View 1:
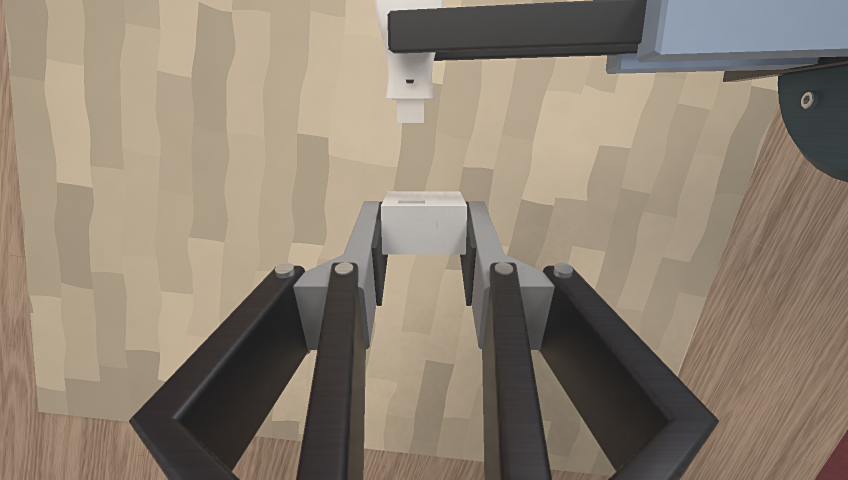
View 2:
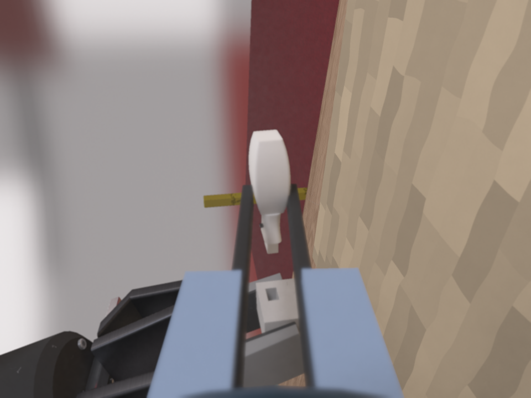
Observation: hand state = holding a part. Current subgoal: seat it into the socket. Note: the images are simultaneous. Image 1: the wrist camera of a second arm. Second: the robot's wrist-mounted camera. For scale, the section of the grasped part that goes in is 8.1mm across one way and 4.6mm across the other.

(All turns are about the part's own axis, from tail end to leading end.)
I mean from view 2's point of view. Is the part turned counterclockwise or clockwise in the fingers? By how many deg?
Counterclockwise, 9 deg
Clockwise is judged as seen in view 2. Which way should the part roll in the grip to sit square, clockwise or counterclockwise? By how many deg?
Clockwise, 9 deg
